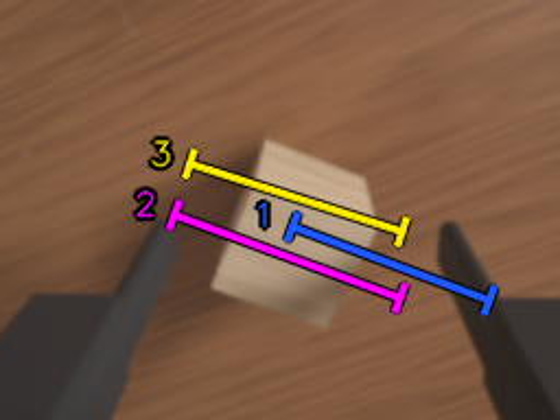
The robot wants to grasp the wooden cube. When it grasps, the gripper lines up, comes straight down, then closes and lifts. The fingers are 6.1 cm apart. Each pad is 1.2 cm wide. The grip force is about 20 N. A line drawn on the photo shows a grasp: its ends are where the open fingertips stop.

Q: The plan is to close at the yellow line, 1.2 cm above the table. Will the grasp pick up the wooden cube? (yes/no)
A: yes
